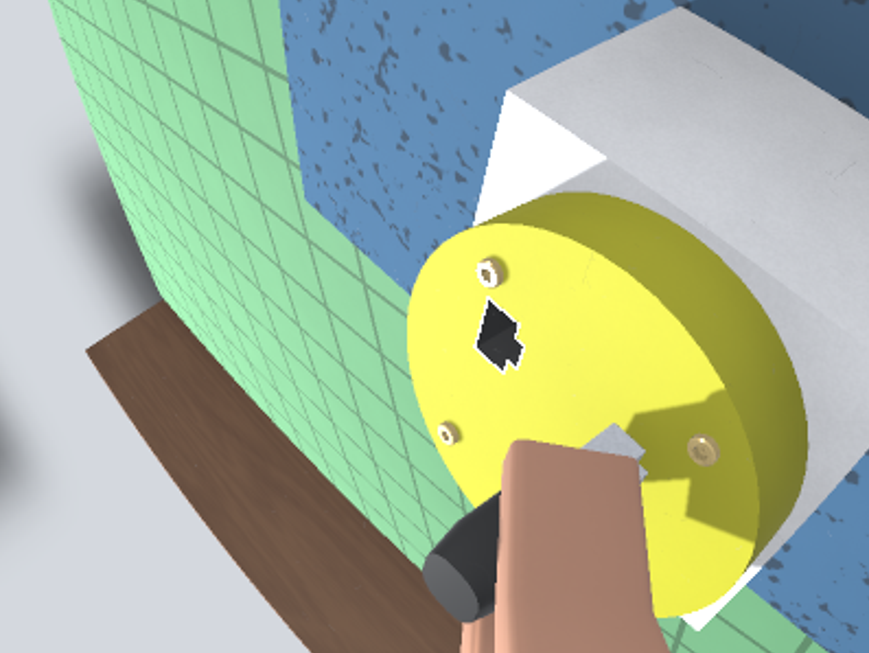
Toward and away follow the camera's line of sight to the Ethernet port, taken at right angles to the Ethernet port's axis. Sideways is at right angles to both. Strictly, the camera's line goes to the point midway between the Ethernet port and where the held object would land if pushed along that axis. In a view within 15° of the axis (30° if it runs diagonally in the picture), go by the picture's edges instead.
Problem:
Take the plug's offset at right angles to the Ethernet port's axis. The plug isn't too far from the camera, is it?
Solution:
No, it isn't.
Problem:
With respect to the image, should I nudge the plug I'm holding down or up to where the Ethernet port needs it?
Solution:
up
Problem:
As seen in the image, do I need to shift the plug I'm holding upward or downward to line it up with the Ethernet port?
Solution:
upward
